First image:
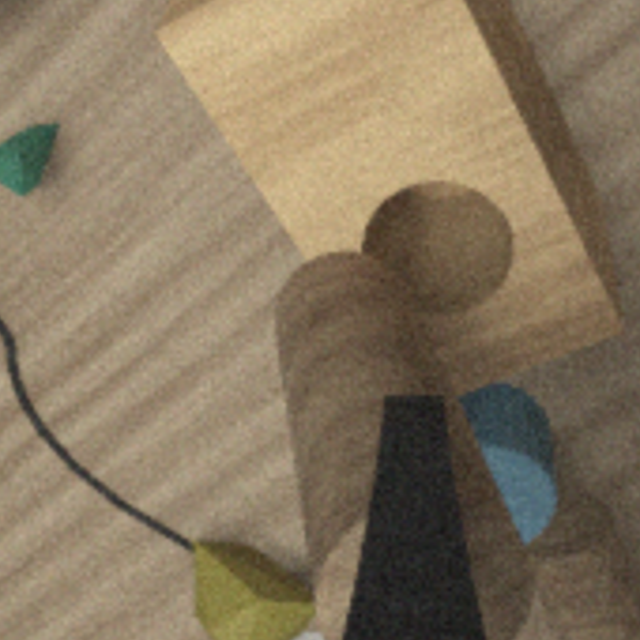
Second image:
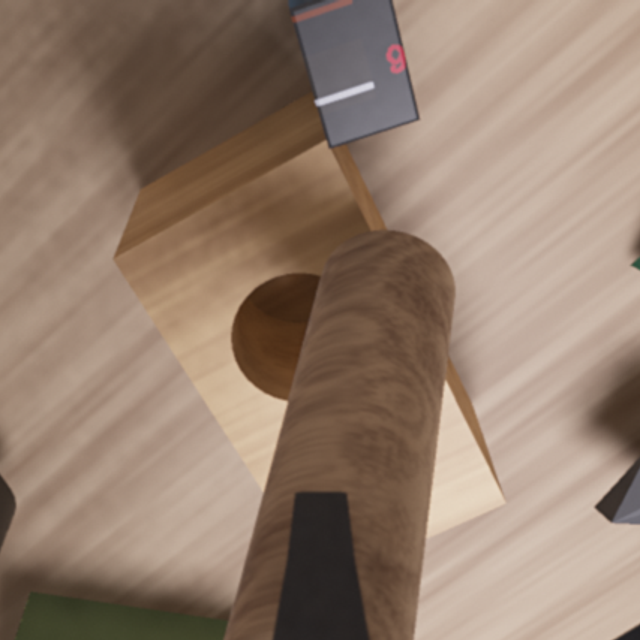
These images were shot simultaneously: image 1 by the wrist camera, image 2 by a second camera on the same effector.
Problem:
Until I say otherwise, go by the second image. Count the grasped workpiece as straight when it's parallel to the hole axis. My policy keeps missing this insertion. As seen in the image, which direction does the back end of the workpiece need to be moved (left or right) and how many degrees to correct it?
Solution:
Right, 12.2 degrees

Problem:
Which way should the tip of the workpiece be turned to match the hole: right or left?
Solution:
Left

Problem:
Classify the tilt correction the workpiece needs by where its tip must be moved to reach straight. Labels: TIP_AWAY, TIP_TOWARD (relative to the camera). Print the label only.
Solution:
TIP_AWAY

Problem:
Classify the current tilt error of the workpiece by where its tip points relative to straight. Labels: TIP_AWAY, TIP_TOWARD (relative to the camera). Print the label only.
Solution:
TIP_TOWARD

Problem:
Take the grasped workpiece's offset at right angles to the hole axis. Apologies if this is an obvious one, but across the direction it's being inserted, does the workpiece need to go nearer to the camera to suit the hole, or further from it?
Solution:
further

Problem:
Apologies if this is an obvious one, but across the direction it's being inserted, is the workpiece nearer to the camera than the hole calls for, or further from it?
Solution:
nearer
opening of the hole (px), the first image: (438, 250)
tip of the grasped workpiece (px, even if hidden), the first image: (344, 316)
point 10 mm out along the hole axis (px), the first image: (437, 280)
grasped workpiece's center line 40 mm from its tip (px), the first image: (368, 400)
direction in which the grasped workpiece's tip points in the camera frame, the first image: [-0.15, -0.47, 0.87]
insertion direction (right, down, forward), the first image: [0.03, -0.68, 0.74]
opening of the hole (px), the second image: (299, 339)
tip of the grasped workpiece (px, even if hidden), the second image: (388, 286)
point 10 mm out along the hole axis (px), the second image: (300, 359)
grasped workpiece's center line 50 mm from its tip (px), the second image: (355, 455)
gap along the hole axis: 3.8 mm
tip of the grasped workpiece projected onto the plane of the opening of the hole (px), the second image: (386, 280)
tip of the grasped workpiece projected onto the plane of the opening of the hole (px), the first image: (345, 305)
